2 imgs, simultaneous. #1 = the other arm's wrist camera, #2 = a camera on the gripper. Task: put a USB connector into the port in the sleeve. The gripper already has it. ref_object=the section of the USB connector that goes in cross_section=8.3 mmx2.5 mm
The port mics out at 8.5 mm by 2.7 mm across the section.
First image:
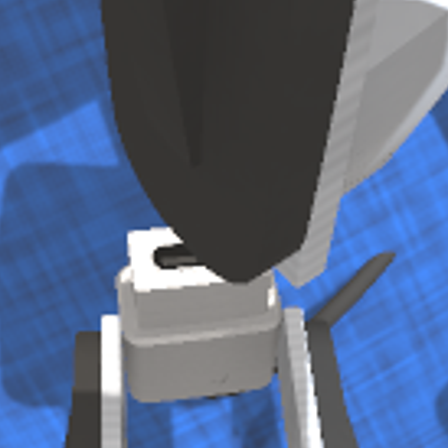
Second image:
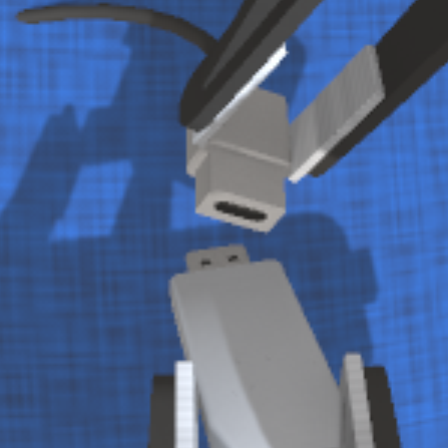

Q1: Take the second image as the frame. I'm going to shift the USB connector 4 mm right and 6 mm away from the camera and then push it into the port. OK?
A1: No. Swing the USB connector's rear end 11 degrees left and 19 degrees away from the camera, pivoting on its tip. Roll it 27 degrees clockwise, as seen from its rear end. Then make that move, and push it straight in.
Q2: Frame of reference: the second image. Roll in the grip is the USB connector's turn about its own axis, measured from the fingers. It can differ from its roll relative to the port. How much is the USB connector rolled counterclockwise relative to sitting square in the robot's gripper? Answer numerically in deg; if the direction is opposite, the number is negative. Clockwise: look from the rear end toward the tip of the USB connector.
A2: 2
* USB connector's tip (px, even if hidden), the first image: (281, 203)
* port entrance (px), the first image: (199, 253)
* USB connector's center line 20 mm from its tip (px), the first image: (320, 132)
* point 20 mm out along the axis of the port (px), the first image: (201, 118)
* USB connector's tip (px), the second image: (215, 254)
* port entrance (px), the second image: (240, 211)
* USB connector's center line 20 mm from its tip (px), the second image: (248, 347)
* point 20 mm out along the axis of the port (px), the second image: (245, 324)
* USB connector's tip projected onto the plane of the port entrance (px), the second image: (214, 188)
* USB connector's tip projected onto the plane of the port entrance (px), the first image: (271, 275)
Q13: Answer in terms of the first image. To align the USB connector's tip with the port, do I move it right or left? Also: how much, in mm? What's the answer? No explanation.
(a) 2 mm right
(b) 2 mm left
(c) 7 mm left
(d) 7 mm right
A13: c
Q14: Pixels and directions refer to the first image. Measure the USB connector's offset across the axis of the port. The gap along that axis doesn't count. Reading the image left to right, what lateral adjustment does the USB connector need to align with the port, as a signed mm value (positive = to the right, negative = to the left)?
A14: -7 mm
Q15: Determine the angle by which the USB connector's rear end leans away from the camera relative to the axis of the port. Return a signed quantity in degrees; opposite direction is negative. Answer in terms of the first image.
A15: -22
